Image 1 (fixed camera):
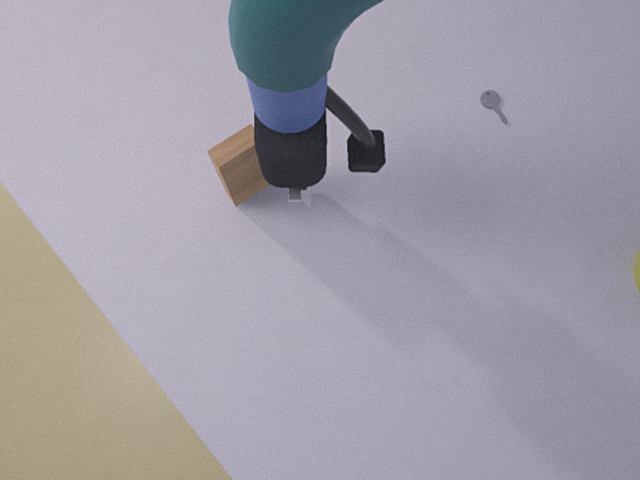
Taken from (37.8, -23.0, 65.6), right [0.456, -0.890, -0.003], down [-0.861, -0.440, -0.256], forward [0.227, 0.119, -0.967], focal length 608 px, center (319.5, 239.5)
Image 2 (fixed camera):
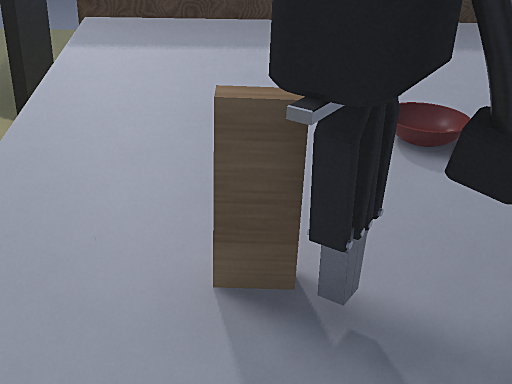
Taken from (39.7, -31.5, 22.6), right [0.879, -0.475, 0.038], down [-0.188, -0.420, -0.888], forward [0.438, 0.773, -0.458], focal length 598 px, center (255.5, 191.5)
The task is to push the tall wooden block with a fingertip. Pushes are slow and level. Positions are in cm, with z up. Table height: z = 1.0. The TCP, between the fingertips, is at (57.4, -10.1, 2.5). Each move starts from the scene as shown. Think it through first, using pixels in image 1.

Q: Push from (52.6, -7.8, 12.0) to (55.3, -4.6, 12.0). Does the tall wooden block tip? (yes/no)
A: Center of mass: (242, 168)
Path: (248, 179) to (233, 141)
The push is 11.0 cm up, and the edge of the base is 1.0 cm past the center of mass.
Tipping takes table friction over about 0.1, and most tables have more.
Answer: yes

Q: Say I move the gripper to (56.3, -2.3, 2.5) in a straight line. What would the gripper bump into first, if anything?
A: Path of the gripper's tip: (298, 182) to (231, 160)
Height above the table: 1.5 cm to 1.5 cm
After 2.1 cm, a finger hits the tall wooden block at (266, 158).
Answer: The tall wooden block

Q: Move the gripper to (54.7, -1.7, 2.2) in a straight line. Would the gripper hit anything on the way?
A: Path of the gripper's tip: (298, 182) to (220, 171)
Height above the table: 1.5 cm to 1.2 cm
After 1.9 cm, a finger hits the tall wooden block at (266, 156).
Answer: Yes

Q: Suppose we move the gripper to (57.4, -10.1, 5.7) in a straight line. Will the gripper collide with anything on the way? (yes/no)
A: Path of the gripper's tip: (298, 182) to (297, 171)
Height above the table: 1.5 cm to 4.7 cm
Nothing is in the way.
Answer: no
